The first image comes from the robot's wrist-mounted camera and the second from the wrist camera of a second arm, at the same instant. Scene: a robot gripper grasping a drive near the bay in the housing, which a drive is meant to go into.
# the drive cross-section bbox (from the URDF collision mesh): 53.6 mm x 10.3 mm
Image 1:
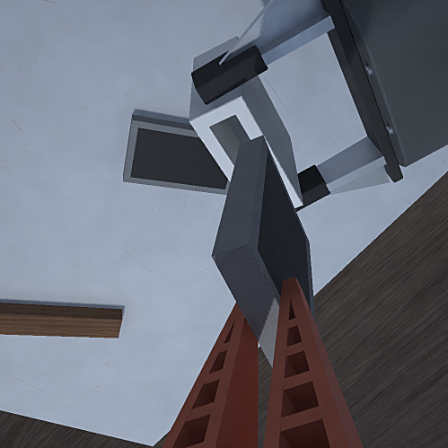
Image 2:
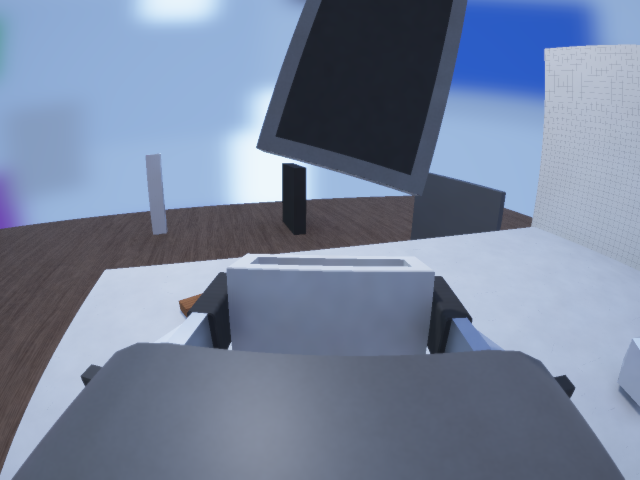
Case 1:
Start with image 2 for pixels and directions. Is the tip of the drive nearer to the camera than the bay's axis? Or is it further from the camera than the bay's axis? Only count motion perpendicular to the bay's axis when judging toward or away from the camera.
nearer
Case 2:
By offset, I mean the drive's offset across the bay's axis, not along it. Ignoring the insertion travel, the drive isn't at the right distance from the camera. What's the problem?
It's too close to the camera.
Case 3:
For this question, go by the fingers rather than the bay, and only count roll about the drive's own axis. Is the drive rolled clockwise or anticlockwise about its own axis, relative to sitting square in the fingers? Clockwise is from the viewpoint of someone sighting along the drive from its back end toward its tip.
clockwise
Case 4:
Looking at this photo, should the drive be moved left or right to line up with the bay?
It should be moved left.
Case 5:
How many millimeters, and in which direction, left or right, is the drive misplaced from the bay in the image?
2.1 mm, right
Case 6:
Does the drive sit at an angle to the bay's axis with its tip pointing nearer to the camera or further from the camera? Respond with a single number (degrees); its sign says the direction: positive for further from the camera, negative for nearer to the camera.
+1
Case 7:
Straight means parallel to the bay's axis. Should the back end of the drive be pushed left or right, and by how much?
Left, 16°
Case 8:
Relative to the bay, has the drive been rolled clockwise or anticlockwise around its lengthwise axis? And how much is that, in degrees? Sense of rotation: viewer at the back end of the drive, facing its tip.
3 degrees clockwise
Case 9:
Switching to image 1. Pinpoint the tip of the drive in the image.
(276, 195)
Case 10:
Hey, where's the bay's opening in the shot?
(250, 166)
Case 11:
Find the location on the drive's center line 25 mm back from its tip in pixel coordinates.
(275, 222)
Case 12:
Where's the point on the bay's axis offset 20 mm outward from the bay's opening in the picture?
(252, 192)
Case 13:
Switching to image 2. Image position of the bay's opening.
(330, 261)
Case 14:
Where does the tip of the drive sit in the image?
(338, 171)
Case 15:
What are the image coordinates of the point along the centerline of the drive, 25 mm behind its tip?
(359, 99)
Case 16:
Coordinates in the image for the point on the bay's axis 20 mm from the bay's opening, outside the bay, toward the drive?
(331, 206)
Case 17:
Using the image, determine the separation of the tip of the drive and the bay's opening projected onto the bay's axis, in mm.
31.7
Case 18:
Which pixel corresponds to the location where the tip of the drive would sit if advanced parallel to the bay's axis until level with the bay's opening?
(336, 269)
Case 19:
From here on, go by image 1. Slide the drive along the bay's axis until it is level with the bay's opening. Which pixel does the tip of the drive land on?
(270, 153)
